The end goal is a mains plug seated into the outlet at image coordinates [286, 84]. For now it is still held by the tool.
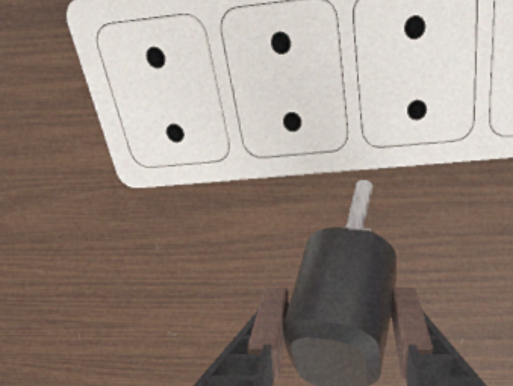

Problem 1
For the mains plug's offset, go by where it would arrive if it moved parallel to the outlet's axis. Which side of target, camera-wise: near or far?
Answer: Far.

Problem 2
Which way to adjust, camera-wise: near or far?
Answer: Near.

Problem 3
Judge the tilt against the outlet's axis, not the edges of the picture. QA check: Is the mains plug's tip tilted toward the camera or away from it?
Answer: The tip is tilted 27° toward the camera.

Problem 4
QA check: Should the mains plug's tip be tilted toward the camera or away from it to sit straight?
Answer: The tip should be tilted 27° away from the camera.

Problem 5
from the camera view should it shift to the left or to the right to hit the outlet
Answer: to the left

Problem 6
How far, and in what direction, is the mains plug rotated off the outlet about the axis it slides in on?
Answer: 5 degrees clockwise

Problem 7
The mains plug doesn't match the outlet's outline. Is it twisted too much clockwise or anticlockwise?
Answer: clockwise
